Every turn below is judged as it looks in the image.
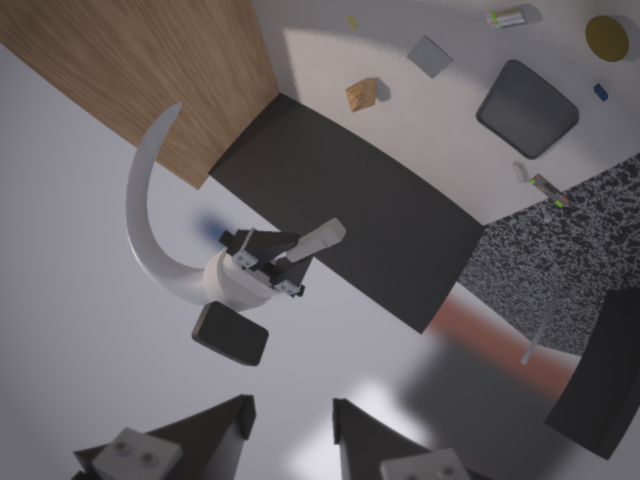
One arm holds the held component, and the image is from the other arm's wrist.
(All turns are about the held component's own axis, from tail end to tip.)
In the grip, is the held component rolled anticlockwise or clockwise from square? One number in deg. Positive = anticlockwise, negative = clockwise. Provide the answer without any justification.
-13.1
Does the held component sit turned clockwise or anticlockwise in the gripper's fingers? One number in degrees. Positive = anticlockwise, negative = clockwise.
-13.1
